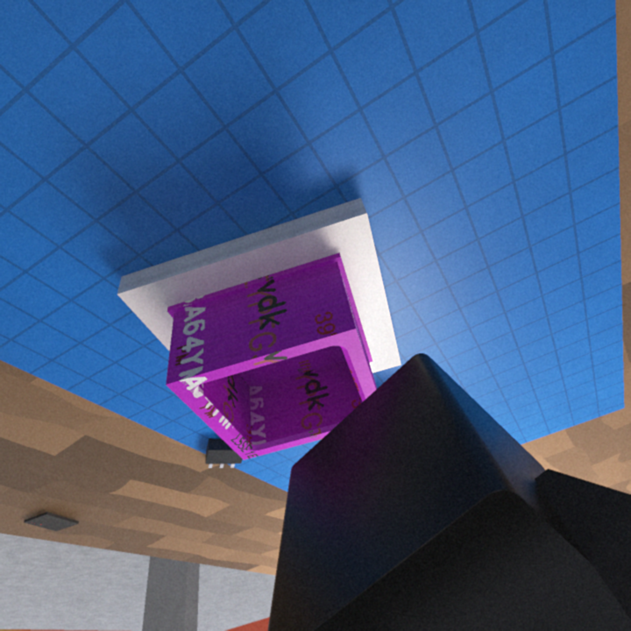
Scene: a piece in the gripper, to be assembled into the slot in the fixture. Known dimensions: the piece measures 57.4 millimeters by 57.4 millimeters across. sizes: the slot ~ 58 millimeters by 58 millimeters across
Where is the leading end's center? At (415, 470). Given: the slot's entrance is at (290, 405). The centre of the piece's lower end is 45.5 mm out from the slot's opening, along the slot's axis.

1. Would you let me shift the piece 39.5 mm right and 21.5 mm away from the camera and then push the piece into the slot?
No. That move goes the wrong way. Tilt the piece's back end 4.3° right and 33.0° away from the camera, pivoting on its leading end. Turn it 28.7° clockwise, as seen from its back end. Move the piece 39.5 mm left and 21.5 mm away from the camera. Then push it straight in.

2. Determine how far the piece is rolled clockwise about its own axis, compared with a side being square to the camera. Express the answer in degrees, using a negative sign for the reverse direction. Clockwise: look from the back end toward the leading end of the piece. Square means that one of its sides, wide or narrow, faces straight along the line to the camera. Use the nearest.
-27.5

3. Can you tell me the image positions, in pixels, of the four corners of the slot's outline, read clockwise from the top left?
(194, 389), (340, 346), (368, 418), (252, 450)

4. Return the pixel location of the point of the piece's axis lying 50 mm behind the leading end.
(464, 623)

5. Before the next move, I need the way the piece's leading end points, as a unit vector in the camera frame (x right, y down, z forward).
[0.03, -0.27, 0.96]

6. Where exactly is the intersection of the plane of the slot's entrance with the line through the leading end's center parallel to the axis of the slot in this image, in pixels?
(380, 356)
